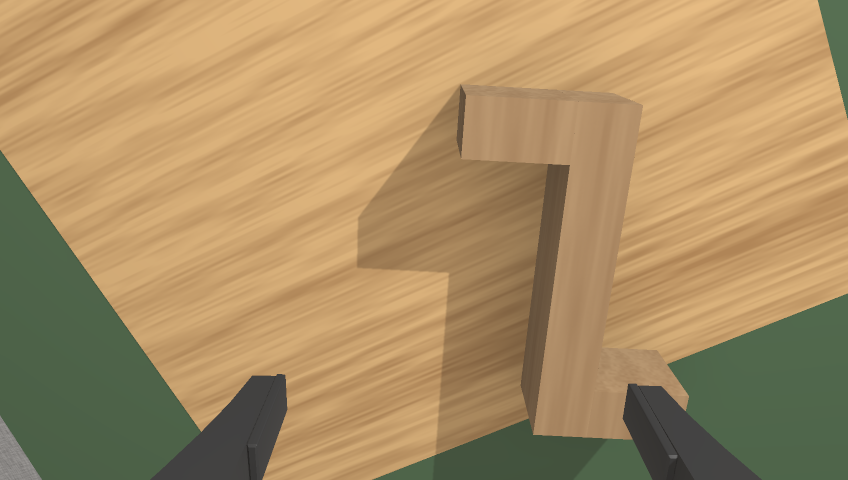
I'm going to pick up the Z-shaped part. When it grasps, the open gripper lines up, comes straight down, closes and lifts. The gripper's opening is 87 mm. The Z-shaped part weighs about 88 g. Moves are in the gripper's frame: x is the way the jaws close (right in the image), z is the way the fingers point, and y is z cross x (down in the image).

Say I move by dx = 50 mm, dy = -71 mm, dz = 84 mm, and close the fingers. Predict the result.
A finger hits the Z-shaped part on the way in.
